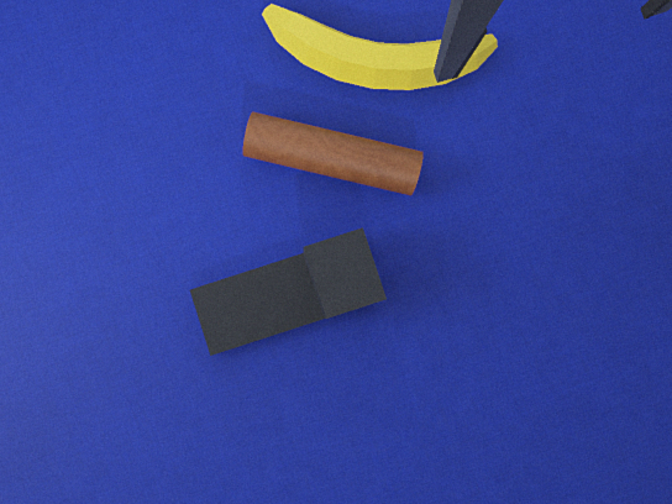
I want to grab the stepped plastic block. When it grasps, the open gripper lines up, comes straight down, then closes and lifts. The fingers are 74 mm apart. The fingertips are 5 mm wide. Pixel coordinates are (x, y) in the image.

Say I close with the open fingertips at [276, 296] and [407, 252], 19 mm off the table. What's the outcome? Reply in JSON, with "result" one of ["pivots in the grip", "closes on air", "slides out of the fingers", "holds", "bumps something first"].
{"result": "holds"}
